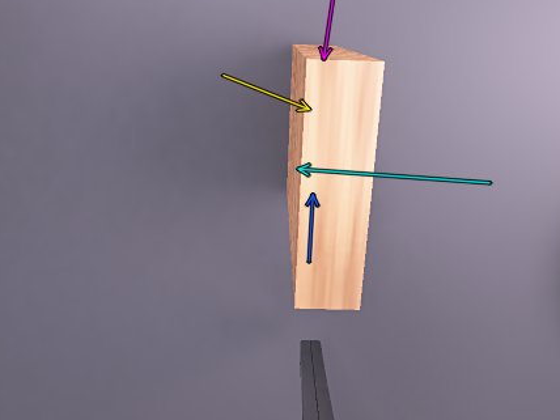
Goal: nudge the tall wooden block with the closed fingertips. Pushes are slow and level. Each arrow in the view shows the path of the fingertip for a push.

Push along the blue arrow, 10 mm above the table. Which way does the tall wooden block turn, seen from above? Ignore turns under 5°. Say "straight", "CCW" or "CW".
straight
